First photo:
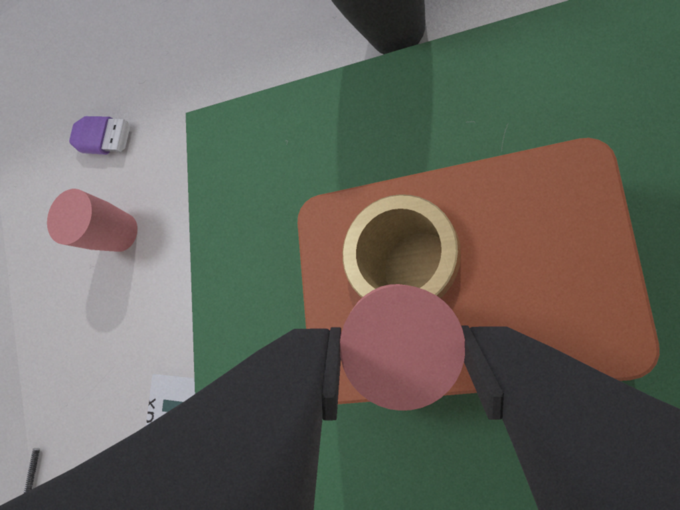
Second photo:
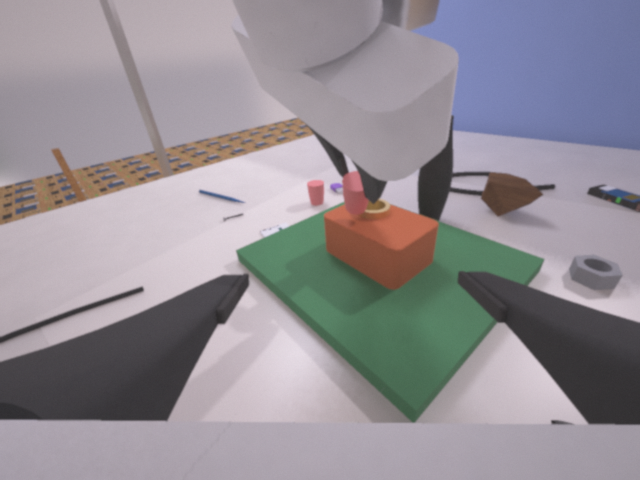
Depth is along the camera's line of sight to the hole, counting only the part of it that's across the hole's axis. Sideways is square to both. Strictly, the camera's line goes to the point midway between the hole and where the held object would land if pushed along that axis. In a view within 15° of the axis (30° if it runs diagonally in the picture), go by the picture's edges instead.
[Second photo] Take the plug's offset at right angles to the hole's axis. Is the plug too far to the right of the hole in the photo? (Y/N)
N
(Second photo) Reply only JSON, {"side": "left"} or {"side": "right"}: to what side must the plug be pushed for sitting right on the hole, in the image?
{"side": "right"}
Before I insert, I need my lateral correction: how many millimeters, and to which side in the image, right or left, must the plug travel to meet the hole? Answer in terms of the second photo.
14 mm, right
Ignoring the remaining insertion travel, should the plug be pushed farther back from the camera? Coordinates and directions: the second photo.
Yes.
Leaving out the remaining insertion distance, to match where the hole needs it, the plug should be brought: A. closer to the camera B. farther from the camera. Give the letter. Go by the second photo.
B
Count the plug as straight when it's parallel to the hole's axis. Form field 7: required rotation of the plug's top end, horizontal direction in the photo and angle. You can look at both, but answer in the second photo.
Left, 3°
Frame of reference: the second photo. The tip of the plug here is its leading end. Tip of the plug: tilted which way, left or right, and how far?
3° to the left
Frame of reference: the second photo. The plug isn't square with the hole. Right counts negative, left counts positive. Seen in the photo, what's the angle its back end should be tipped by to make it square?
3°
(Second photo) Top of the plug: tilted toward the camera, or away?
Toward
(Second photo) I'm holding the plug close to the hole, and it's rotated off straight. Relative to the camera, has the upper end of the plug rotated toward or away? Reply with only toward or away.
toward
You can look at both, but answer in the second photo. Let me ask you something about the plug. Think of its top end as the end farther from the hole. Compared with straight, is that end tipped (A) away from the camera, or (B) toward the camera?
B
